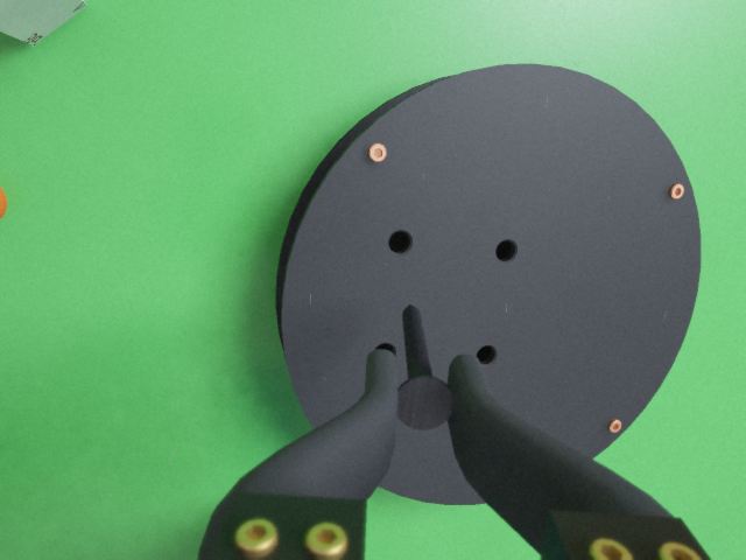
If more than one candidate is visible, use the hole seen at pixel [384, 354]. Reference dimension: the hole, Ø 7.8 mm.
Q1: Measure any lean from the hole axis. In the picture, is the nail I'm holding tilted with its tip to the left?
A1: No
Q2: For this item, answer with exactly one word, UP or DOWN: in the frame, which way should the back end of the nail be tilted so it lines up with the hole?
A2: UP
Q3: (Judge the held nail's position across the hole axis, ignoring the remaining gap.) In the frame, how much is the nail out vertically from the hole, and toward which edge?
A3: 23.2 mm, toward the top edge
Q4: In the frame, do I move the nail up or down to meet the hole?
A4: down
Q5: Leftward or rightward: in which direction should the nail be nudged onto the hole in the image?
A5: Leftward
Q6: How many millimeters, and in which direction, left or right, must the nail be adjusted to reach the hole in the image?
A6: 4.4 mm, left
